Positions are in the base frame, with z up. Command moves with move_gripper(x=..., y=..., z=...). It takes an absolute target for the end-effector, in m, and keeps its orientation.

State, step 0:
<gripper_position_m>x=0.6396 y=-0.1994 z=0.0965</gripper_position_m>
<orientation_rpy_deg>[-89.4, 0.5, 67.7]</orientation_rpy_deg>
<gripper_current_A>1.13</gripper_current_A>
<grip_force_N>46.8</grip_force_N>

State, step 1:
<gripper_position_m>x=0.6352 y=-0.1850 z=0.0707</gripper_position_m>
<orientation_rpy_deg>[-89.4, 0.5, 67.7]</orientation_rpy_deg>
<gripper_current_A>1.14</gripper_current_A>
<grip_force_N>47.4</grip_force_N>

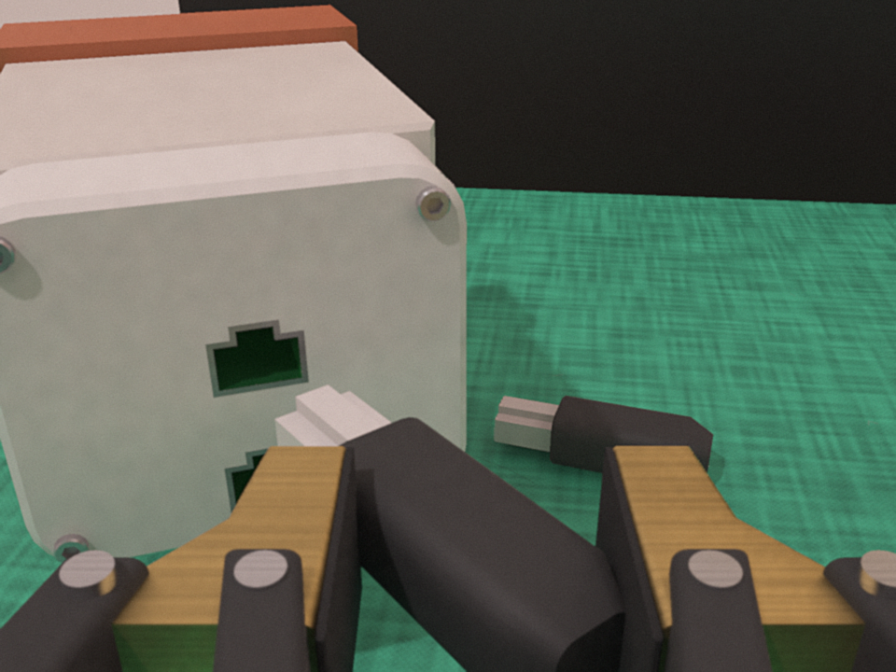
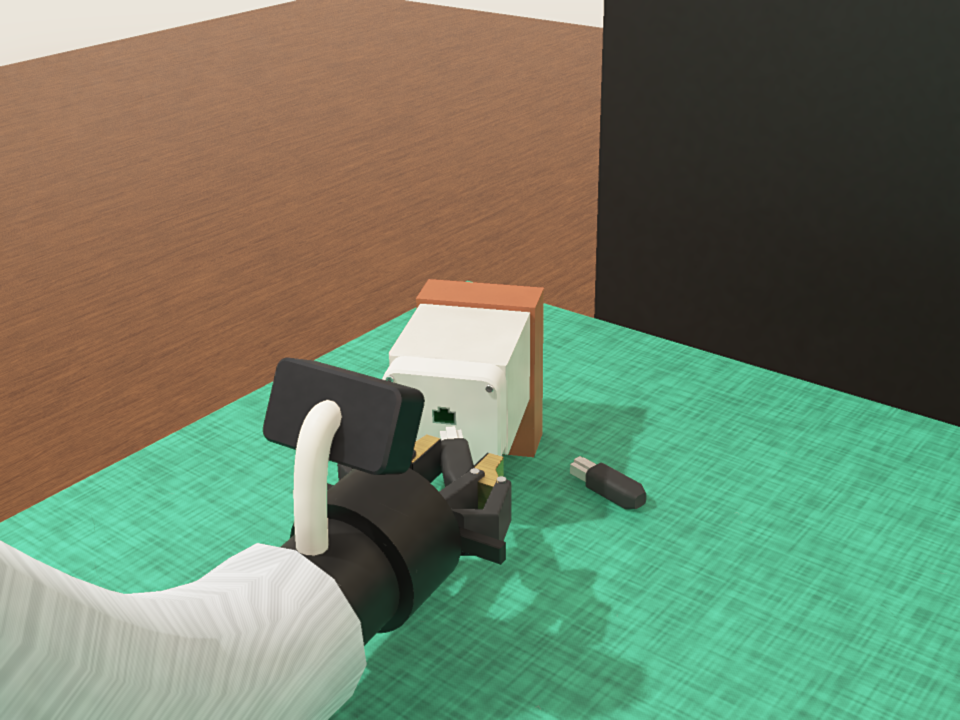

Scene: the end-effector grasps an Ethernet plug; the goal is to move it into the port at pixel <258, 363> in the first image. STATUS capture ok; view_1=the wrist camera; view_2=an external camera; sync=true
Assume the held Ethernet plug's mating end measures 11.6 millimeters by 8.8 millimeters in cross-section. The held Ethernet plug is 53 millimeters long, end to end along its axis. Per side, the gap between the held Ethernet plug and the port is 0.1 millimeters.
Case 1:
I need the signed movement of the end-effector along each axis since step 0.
x=-0.0044 y=0.0144 z=-0.0258
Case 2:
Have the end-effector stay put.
move_gripper(x=0.6352, y=-0.1850, z=0.0707)
